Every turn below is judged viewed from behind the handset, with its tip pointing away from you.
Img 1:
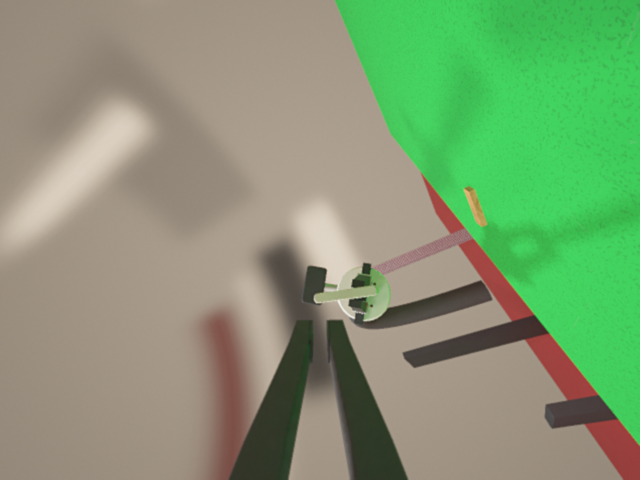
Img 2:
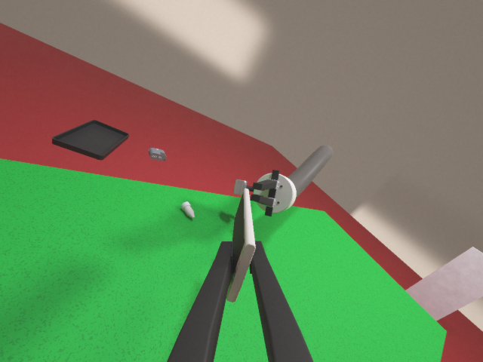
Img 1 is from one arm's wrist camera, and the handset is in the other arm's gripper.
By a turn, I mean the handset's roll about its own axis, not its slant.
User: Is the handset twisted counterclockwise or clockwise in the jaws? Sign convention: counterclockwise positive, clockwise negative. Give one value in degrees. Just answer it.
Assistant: -18
